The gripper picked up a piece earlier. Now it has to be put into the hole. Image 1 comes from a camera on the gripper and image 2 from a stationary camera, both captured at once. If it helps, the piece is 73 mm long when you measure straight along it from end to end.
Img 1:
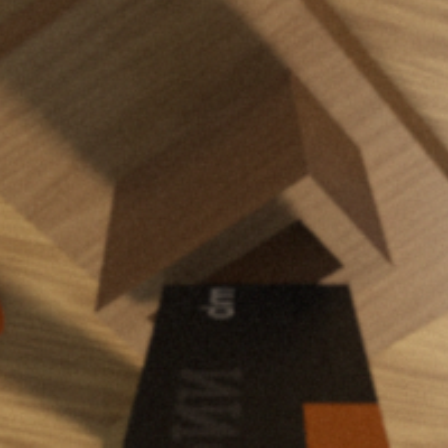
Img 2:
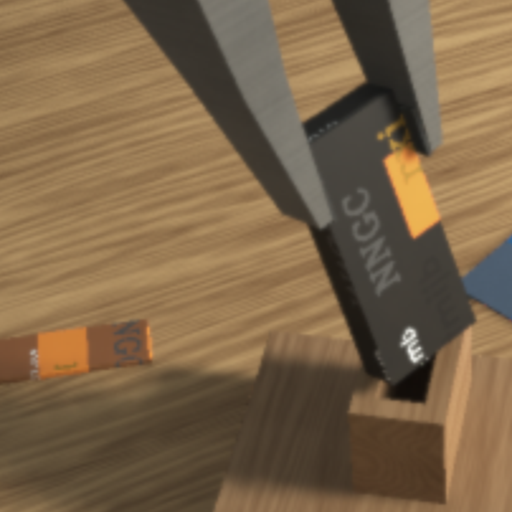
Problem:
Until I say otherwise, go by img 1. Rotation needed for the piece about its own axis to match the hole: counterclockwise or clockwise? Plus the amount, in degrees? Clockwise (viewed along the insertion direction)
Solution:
Counterclockwise, 38 degrees
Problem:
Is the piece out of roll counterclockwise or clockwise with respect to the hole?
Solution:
Clockwise
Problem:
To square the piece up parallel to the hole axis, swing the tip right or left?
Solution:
Left
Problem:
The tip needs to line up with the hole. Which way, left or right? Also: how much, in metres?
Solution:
Left, 0.0017 m
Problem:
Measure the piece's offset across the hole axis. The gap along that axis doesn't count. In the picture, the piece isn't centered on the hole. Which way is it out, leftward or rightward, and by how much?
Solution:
Rightward, 1.7 mm
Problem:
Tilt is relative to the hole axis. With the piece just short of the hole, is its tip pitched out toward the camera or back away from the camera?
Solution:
Back away from the camera
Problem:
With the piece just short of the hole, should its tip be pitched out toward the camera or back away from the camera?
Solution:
Out toward the camera
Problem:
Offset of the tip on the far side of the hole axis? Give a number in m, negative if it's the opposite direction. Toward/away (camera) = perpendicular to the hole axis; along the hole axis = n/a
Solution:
0.0025
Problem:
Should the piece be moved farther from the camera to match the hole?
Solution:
No
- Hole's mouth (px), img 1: (244, 291)
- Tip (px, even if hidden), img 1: (256, 316)
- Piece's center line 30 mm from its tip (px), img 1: (256, 433)
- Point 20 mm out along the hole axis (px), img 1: (250, 402)
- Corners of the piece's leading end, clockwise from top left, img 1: (168, 286), (344, 285), (344, 346), (167, 347)
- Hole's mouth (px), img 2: (411, 355)
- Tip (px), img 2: (422, 349)
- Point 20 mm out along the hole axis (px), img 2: (409, 302)
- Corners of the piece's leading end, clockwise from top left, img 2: (370, 375), (450, 314), (474, 323), (393, 385)
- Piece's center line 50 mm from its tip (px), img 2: (362, 191)
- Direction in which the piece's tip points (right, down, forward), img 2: [0.31, 0.86, 0.40]
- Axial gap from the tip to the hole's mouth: 0.0028 m
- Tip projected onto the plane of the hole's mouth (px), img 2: (422, 356)
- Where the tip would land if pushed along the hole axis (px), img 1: (255, 302)
